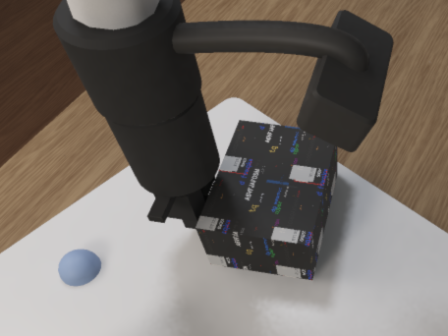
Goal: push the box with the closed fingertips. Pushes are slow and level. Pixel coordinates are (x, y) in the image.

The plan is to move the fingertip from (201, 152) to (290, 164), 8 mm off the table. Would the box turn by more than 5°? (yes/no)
yes
